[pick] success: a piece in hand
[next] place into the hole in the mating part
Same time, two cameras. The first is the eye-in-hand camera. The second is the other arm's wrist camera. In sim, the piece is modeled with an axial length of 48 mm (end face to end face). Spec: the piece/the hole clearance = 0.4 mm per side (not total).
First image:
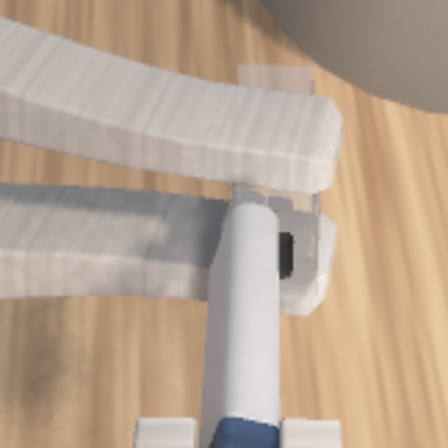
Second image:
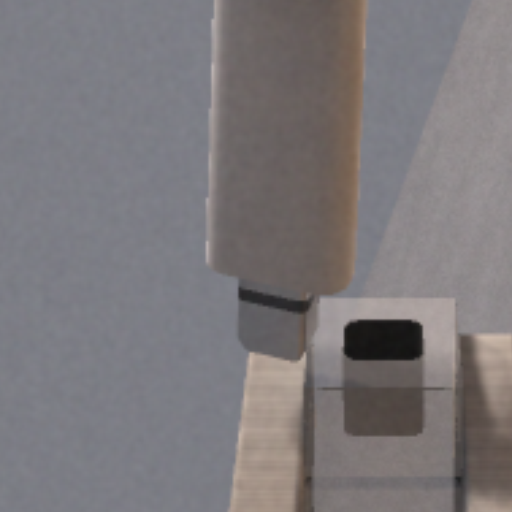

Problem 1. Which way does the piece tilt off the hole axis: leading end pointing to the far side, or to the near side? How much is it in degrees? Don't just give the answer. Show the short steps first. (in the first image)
Leading end at (244, 206)
30 mm back along its center line: (238, 419)
If it were straight, that would be at (236, 407)
The difference has a component of 11.5 px to the far side
At about 8.57 px/mm, that's 11.5 / 8.57 = 1.3 mm
Its tail end leans asin(1.3 / 30) = 2° that way, so its leading end points to the near side
Answer: Near side, 2 deg
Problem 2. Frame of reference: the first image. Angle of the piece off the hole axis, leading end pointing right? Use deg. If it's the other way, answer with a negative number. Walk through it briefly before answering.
Leading end at (244, 206)
30 mm back along its center line: (238, 419)
If it were straight, that would be at (236, 407)
The difference has a component of 2.7 px right
At about 10.66 px/mm, that's 2.7 / 10.66 = 0.3 mm
Its tail end leans asin(0.3 / 30) = 1° that way, so its leading end points left
Answer: -1
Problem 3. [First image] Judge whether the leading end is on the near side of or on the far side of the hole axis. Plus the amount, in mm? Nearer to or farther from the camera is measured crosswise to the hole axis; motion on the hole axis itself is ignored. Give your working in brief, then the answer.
The first image: leading end at (244, 206), hole at (273, 255)
The second image: leading end at (277, 342), hole at (383, 339)
Let g be the gap along the axis, d the offset away from the first image's camera, and s the offset to the right in the first image
s ≈ -3.5 mm
In the first image it looks -5.3 mm out along the axis: 0.62 g + 0.78 d + 0.01 s = -5.3
In the second image it looks -0.2 mm out along the axis: 0.8 g + 0.6 s = -0.2
Solving: g = 2.4 mm, d = -8.6 mm
Answer: Near side, 8.6 mm
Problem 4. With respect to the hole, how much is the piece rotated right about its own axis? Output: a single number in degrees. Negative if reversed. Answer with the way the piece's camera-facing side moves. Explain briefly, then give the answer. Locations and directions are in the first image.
Across its leading end, its midline runs from (231, 203) to (258, 210)
Matched to the hole, that would run from (230, 206) to (258, 206)
So it's rolled about 15° right
Answer: 15
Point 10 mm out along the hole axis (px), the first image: (272, 314)
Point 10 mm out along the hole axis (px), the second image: (383, 228)
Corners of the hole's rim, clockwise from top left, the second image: (344, 320), (422, 320), (424, 360), (342, 360)
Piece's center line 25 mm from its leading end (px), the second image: (288, 48)
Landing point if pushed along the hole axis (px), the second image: (277, 370)
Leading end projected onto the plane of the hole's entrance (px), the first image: (245, 194)
